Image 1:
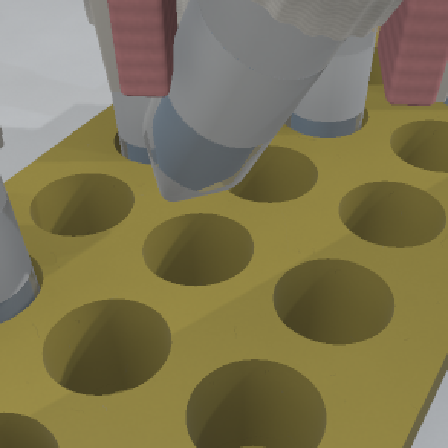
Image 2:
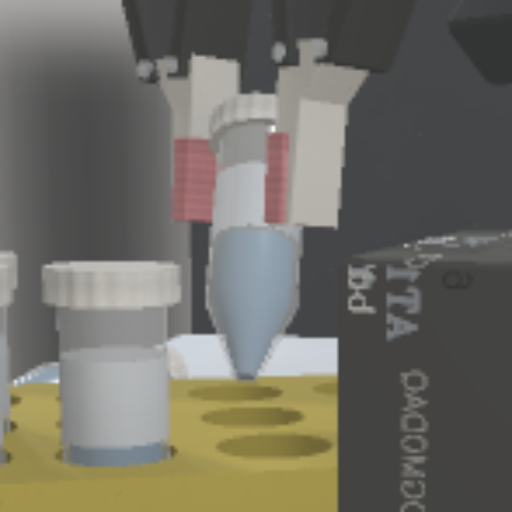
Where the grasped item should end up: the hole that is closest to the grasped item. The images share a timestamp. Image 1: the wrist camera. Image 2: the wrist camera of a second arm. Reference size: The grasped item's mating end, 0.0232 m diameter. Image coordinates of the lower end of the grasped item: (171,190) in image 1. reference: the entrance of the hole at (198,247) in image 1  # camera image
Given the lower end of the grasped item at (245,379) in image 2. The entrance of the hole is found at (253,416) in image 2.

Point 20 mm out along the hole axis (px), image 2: (252,338)
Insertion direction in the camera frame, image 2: [-0.01, 0.99, 0.15]
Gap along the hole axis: 11 mm
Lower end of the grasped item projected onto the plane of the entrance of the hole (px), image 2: (246,423)
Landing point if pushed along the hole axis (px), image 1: (175,229)
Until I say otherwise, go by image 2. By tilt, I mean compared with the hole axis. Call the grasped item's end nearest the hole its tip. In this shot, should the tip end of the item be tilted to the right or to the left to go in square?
It should be tilted to the right.
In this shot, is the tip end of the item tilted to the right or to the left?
It's tilted to the left.
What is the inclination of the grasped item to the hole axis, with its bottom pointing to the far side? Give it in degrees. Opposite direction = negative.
-32
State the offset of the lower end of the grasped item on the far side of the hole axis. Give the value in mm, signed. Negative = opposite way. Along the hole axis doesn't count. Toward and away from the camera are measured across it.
-9
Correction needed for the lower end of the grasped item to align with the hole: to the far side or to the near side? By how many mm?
9 mm to the far side
